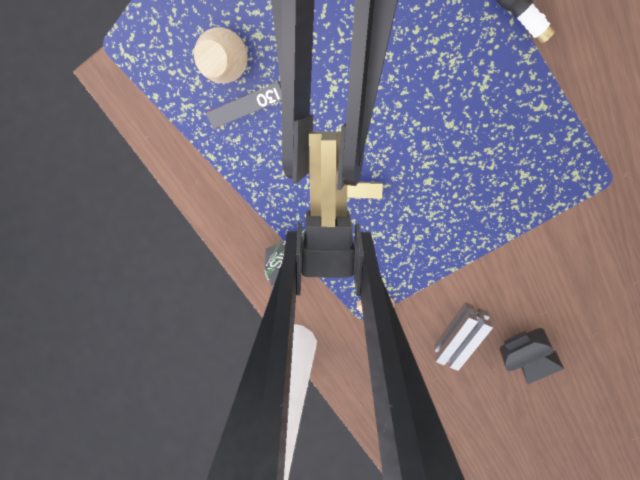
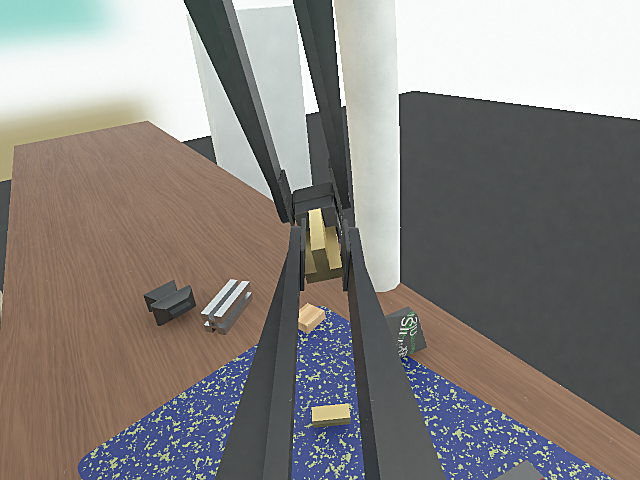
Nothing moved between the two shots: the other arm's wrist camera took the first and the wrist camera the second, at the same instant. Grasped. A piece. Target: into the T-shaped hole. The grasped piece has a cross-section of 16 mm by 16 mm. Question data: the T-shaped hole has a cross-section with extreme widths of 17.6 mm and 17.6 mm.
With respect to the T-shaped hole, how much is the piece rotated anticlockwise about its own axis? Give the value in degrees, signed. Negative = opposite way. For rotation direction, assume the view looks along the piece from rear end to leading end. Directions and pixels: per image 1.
-2.2
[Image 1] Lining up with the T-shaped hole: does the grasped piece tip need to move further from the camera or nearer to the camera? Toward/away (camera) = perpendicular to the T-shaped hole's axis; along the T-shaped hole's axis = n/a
Further
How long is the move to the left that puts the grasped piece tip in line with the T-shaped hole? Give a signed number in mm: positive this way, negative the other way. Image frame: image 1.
0.0
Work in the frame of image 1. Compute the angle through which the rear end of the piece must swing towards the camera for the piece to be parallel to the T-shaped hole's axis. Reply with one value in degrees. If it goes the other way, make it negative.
-2.0
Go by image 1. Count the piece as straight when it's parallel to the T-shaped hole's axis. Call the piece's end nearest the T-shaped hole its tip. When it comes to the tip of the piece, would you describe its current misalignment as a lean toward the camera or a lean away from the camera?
Away
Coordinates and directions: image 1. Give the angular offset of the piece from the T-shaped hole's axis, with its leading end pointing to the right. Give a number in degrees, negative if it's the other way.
+1.3
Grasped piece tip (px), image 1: (328, 218)
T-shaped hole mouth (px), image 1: (328, 218)
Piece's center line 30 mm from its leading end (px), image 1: (328, 150)
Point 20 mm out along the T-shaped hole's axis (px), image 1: (329, 173)
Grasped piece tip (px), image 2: (317, 223)
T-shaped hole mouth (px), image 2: (318, 227)
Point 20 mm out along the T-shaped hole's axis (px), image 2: (320, 250)
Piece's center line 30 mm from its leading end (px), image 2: (321, 257)
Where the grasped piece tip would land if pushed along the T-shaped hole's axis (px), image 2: (317, 223)
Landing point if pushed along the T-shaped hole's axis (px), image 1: (328, 219)
